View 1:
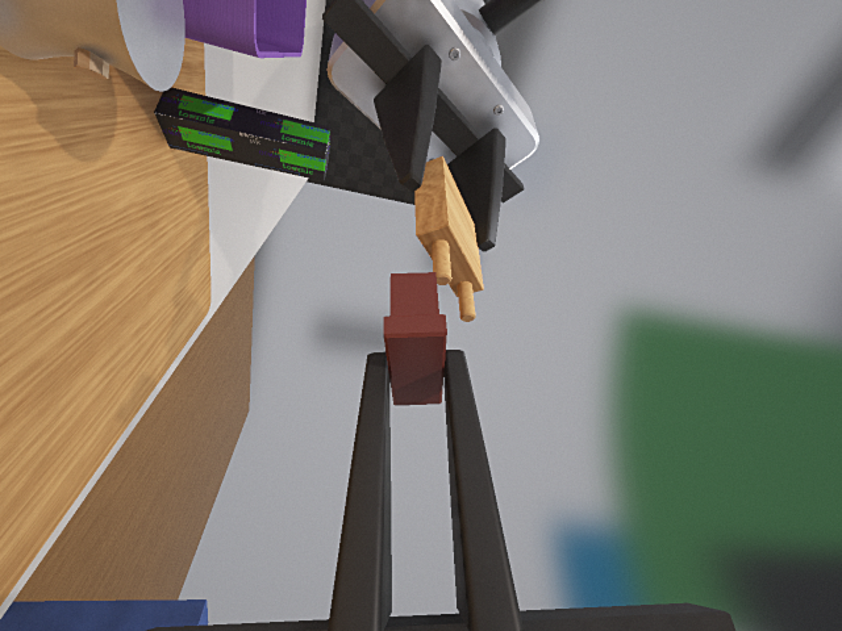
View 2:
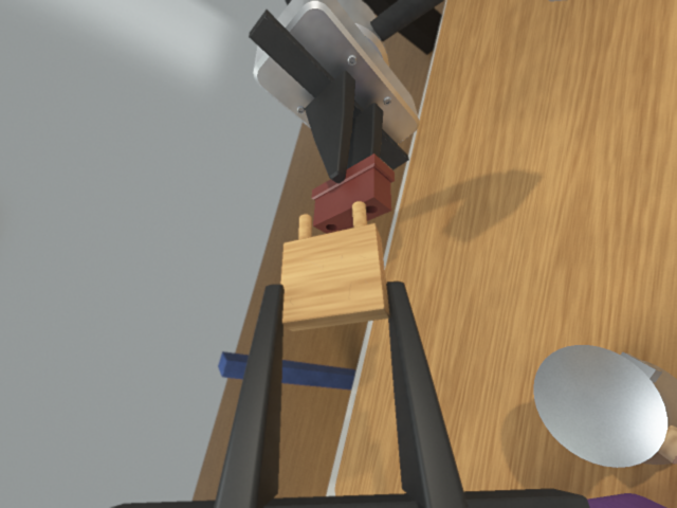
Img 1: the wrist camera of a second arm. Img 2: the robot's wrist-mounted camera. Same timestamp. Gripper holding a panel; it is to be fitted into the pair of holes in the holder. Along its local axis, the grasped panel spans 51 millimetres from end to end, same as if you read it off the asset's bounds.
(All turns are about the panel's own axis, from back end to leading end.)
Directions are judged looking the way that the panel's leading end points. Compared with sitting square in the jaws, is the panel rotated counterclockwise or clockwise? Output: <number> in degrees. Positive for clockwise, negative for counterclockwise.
-19
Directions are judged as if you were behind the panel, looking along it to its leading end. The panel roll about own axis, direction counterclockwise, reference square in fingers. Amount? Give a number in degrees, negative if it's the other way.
19
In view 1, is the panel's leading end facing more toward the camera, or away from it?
Toward
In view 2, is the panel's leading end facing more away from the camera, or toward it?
Away
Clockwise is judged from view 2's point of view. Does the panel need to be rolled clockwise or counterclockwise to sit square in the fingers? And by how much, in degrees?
Clockwise, 19°
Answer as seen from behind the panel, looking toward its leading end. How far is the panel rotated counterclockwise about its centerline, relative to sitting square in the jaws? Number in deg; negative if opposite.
19
